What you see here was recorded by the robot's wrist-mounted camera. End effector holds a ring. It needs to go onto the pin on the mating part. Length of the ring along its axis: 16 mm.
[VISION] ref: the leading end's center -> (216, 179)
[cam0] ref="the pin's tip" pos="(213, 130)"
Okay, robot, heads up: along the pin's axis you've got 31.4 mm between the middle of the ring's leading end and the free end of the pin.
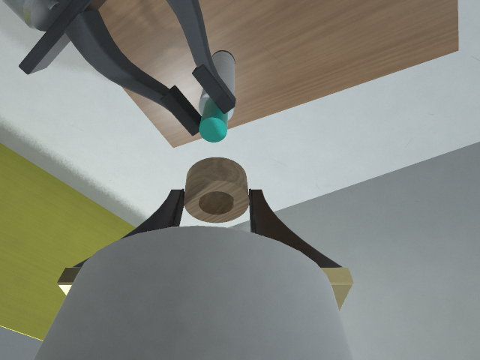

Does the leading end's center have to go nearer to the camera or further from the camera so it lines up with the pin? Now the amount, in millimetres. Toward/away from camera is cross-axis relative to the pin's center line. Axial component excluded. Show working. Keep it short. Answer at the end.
Leading end at (216, 179), pin at (213, 130)
Gap along the axis ≈ 31.4 mm
Pushed straight on, it lands at (219, 147)
Its miss has a component of 15.9 px further from the camera
Scale that way ≈ 1.47 px/mm
Offset = 15.9 / 1.47 = 10.8 mm
So: 10.8 mm nearer

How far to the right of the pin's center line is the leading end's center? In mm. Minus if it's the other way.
5.1

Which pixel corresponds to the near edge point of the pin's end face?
(214, 117)

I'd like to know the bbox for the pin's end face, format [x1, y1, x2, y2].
[199, 117, 227, 142]

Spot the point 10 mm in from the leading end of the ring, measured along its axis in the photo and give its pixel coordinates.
(216, 194)

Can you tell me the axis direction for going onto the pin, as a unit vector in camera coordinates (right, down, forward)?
[0.00, -0.62, 0.79]

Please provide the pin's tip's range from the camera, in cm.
15.8 cm

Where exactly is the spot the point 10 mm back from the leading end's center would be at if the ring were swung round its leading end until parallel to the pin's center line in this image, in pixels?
(215, 192)

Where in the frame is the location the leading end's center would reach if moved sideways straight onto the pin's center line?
(208, 161)

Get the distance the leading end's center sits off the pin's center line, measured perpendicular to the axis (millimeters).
11.9

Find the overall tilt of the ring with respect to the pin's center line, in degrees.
7
